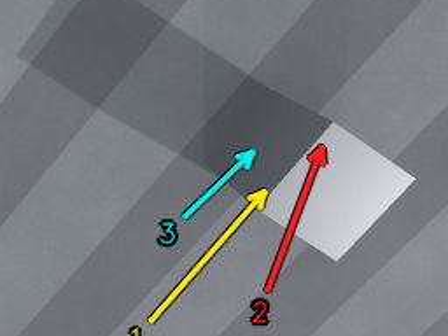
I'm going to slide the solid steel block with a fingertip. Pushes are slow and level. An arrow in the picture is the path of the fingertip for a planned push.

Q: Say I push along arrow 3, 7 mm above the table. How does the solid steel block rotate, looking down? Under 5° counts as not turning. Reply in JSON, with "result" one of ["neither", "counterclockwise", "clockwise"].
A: {"result": "clockwise"}
